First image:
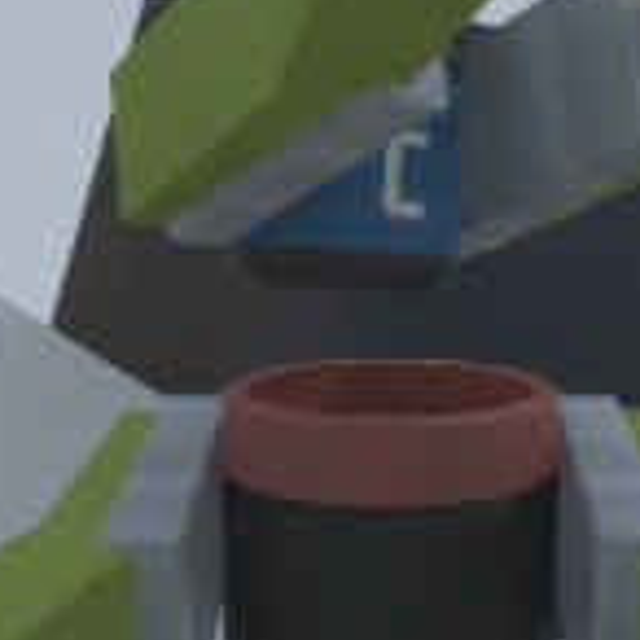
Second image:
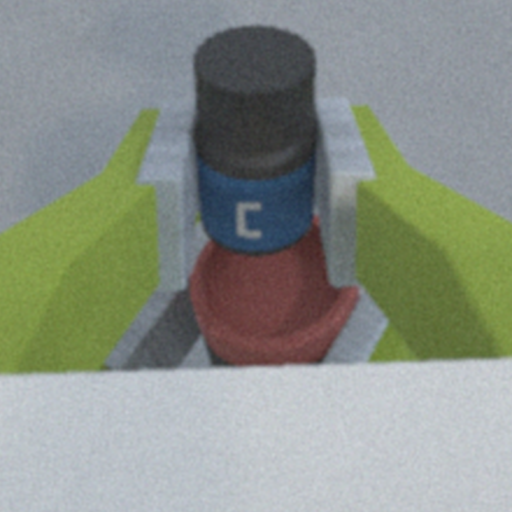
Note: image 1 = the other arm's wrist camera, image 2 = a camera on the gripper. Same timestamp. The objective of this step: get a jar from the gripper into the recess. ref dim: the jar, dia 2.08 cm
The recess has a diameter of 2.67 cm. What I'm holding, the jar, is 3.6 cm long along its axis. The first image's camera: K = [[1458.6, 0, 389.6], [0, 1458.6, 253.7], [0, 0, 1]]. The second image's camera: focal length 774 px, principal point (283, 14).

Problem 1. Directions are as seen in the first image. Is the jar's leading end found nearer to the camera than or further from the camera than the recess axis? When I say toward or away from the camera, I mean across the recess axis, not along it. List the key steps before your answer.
The first image: leading end at (344, 289), recess at (390, 386)
The second image: leading end at (257, 220), recess at (273, 272)
Let g be the gap along the axis, d the offset away from the first image's camera, and s the offset to the right in the first image
s ≈ -4.2 mm
In the first image it looks 9.1 mm out along the axis: 0.98 g + 0.19 d = 9.1
In the second image it looks -1.1 mm across the axis (right is positive): 0.68 d + 0.73 s = -1.1
Solving: g = 8.7 mm, d = 2.9 mm
Final answer: further

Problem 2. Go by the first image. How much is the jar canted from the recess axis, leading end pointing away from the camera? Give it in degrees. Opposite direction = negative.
-7

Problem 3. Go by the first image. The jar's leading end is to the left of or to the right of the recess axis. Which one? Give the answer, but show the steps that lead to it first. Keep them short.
Leading end at (344, 289), recess at (390, 386)
Gap along the axis ≈ 8.7 mm
Pushed straight in, it lands at (344, 381)
Its miss has a component of 45.6 px to the left
Scale that way ≈ 10.75 px/mm
Offset = 45.6 / 10.75 = 4.2 mm
Final answer: left

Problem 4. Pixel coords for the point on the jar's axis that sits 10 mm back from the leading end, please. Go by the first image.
(350, 182)

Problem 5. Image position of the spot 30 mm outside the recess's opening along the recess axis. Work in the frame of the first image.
(390, 58)

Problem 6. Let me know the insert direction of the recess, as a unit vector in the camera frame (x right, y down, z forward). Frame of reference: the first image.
[0.00, 1.00, 0.10]

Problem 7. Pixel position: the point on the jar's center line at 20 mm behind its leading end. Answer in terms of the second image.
(256, 134)

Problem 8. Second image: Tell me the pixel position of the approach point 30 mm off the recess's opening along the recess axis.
(250, 154)

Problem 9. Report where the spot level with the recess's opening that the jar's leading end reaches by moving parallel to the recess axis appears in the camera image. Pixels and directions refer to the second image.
(263, 251)
